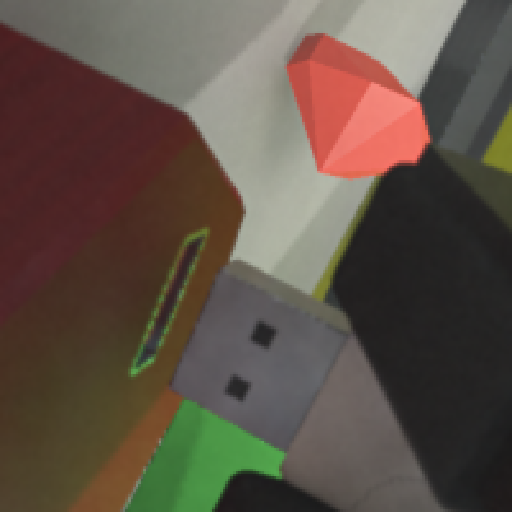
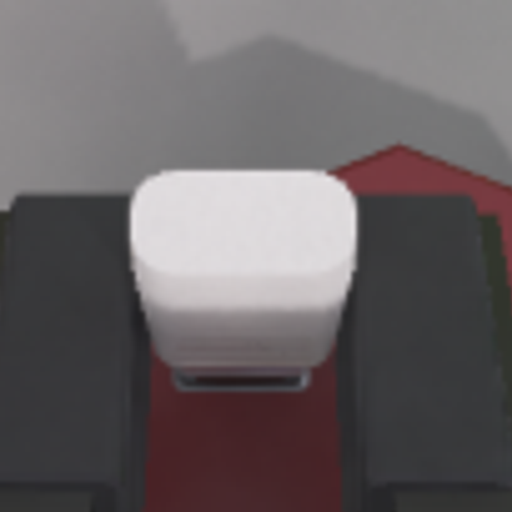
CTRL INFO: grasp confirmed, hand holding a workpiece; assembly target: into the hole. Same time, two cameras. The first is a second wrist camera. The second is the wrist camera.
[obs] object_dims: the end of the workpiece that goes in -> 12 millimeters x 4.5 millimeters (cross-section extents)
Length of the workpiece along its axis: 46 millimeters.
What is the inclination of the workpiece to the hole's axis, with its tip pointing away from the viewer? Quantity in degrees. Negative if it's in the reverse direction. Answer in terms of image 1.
-0.2

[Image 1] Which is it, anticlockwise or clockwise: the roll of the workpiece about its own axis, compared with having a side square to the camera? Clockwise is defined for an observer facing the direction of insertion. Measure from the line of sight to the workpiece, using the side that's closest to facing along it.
Anticlockwise

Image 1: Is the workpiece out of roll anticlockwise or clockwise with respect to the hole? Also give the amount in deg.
0.0 deg
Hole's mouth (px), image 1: (168, 303)
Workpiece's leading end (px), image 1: (200, 323)
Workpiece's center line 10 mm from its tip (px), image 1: (303, 378)
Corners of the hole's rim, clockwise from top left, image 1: (184, 243), (206, 232), (154, 356), (131, 371)
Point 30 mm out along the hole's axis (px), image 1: (486, 473)
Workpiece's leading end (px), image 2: (243, 354)
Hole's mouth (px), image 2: (240, 361)
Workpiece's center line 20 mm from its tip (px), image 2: (243, 307)
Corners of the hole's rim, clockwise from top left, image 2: (179, 336), (301, 336), (302, 386), (178, 385)
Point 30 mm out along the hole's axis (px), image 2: (240, 289)
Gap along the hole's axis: 3.4 mm
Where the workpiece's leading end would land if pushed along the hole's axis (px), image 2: (243, 361)
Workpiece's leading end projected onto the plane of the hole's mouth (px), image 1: (167, 305)
